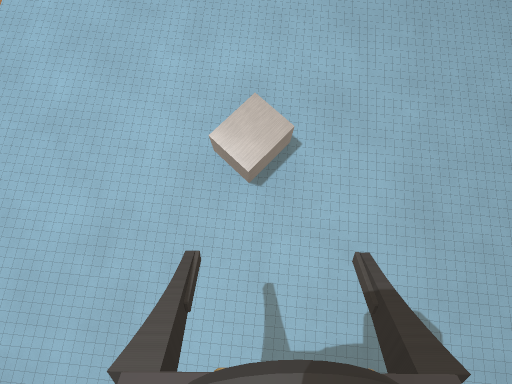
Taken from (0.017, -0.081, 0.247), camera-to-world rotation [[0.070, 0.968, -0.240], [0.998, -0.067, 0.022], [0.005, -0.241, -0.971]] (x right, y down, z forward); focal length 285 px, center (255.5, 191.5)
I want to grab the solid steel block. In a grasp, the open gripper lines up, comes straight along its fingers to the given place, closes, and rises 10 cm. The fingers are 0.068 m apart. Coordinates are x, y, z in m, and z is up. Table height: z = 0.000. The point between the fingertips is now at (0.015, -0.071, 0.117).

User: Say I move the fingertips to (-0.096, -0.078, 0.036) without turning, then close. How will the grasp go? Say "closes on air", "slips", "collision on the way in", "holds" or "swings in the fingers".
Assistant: closes on air
